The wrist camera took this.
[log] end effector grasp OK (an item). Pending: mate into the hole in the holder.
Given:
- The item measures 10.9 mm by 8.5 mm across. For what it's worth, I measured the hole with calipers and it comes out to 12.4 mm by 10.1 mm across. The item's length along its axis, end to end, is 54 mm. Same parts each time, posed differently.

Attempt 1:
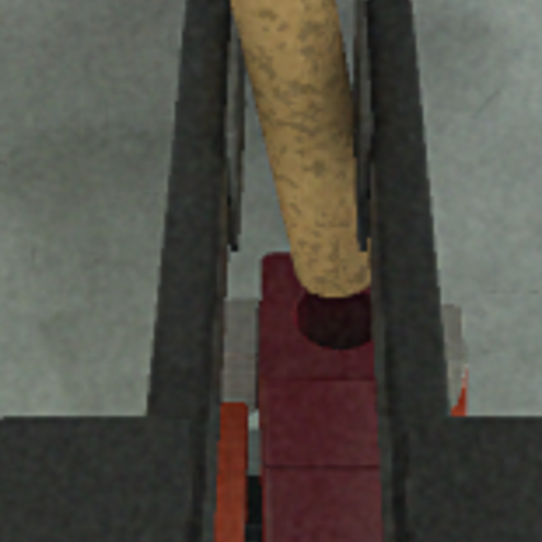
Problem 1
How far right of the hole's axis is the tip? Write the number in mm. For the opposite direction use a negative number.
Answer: -0.4
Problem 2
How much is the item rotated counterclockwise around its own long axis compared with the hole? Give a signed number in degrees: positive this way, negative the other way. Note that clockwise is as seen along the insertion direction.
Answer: -25
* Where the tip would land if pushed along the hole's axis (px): [335, 385]

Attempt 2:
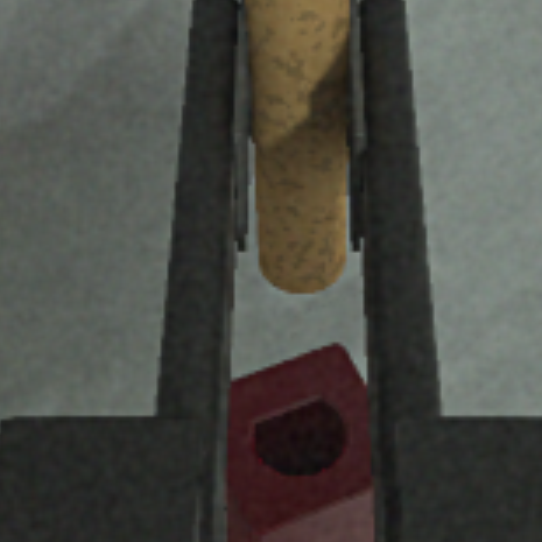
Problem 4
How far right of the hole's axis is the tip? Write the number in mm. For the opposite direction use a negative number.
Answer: 0.5
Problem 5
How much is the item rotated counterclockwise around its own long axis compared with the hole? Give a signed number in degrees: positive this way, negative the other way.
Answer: -24
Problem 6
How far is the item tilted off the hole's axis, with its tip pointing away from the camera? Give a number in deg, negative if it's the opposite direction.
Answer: 0
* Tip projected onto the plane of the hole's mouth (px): [302, 378]

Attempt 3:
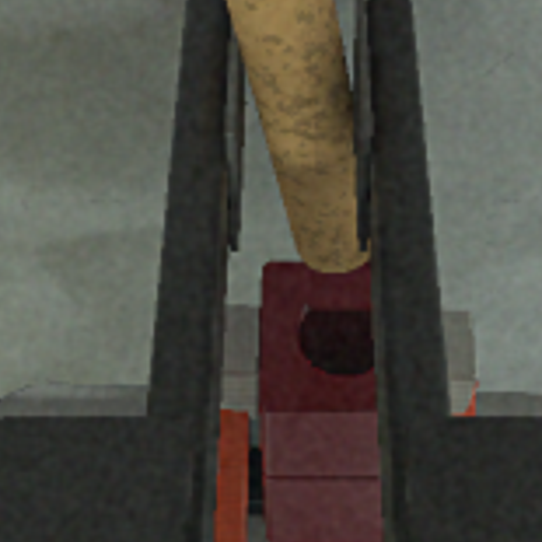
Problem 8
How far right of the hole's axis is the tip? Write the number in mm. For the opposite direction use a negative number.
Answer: -1.6
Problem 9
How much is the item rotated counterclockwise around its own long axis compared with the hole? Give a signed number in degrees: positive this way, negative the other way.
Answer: -21
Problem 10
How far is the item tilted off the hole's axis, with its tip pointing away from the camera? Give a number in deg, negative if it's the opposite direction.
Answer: 0
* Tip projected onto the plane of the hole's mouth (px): [334, 309]

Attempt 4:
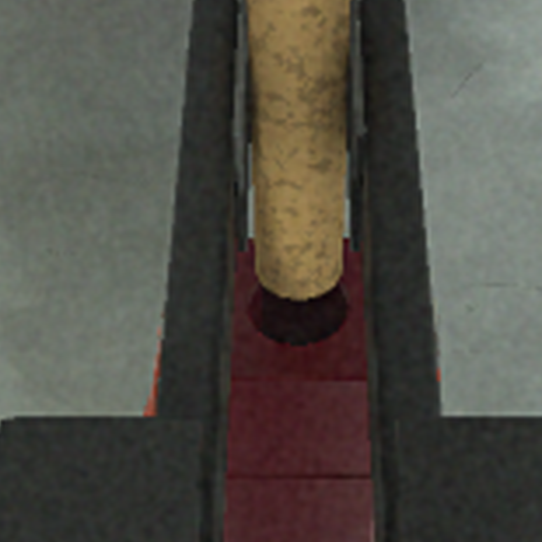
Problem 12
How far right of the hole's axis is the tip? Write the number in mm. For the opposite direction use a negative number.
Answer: 0.0
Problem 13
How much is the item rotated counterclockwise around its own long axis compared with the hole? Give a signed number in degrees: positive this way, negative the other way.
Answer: 0
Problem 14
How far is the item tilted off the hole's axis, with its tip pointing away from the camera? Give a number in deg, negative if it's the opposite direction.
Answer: 0
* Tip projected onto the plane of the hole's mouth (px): [298, 303]

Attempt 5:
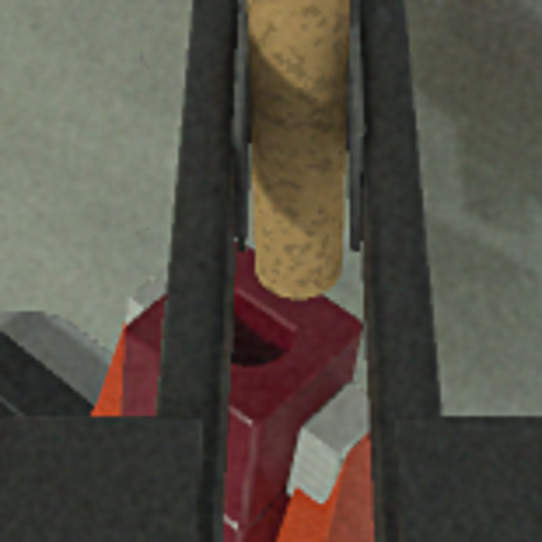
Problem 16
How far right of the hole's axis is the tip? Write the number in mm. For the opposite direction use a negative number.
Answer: 5.6
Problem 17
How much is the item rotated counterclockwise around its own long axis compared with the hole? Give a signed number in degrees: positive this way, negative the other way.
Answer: 38
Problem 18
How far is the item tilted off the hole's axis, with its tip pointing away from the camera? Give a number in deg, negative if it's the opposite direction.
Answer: 4
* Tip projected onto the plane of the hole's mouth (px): [289, 327]
